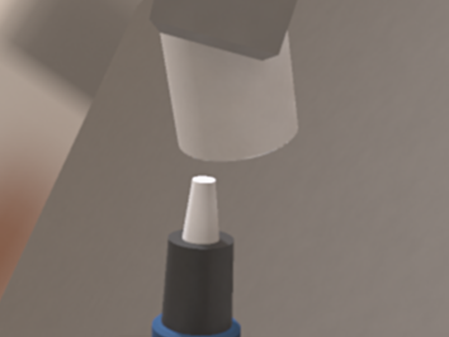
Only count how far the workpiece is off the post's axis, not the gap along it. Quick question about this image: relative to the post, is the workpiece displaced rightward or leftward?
It's displaced rightward.
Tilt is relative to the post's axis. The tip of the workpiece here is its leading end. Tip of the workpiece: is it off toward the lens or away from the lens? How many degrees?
Away from the lens, 10°
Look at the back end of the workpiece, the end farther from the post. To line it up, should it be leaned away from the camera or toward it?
Away
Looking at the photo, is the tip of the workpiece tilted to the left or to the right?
To the right.
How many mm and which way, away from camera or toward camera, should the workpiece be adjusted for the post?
3.2 mm away from the camera.
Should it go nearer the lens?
No
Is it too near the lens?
Yes
